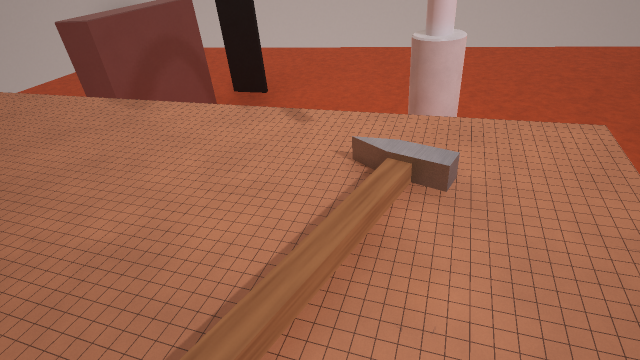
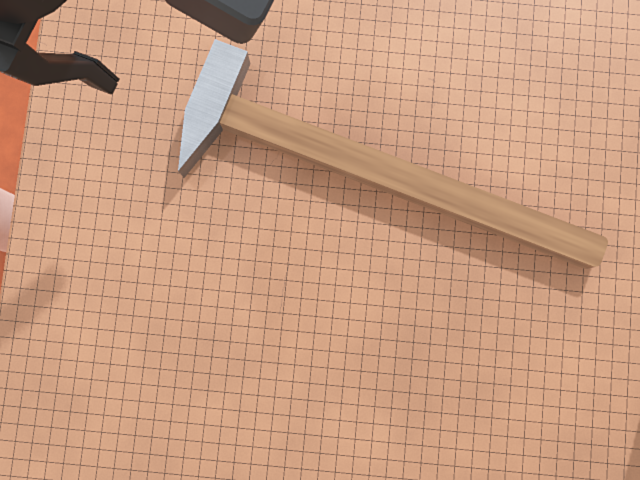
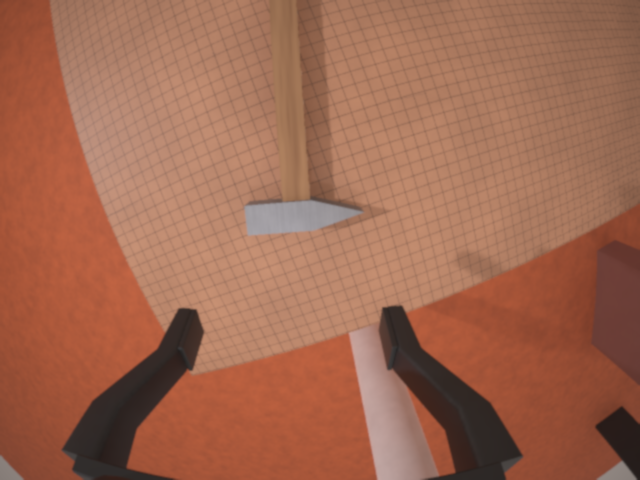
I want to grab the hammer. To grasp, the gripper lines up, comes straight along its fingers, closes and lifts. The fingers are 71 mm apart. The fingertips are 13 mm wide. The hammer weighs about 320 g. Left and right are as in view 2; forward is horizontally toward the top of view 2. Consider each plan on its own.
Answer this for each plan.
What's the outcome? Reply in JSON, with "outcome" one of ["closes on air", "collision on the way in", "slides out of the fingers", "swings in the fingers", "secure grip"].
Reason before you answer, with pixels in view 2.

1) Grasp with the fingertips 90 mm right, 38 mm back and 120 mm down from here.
Open fingertips: [304, 200] and [352, 98]
Their height above the table: 23 mm
Way in: clear.
Between the pads: nothing. They close 5 mm short of it.
Answer: {"outcome": "closes on air"}

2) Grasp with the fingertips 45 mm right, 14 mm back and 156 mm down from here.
Open fingertips: [238, 174] and [282, 80]
Their height above the table: -12 mm
Way in: a finger hits the table at [270, 64].
Answer: {"outcome": "collision on the way in"}

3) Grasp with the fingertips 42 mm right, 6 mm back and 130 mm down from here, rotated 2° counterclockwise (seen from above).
Open fingertips: [231, 155] and [275, 55]
Their height above the table: 13 mm
Way in: clear.
The fingers overlap it by 6 mm from their tips.
Width at the pads: 19 mm
Once gripped, the pads press on it head-on.
Weight: about 320 g
Center of mass: [244, 113]
The pads can hold that.
Answer: {"outcome": "secure grip"}

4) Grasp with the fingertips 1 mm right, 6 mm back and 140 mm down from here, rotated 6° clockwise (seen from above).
Open fingertips: [162, 154] and [219, 62]
Their height above the table: 4 mm
Way in: a finger hits the hammer at [215, 39].
Answer: {"outcome": "collision on the way in"}

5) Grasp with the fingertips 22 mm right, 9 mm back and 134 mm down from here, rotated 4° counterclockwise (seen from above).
Open fingertips: [202, 162] and [241, 61]
Their height above the table: 9 mm
Way in: a finger hits the hammer at [226, 44].
Answer: {"outcome": "collision on the way in"}
